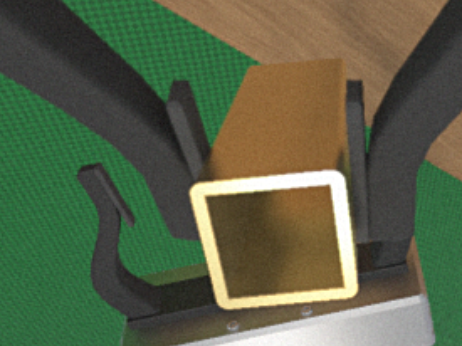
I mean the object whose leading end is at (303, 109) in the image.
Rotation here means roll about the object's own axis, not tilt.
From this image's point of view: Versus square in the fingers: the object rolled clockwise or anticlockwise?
Anticlockwise

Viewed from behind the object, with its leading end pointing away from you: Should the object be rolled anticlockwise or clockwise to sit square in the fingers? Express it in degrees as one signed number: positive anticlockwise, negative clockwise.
-4
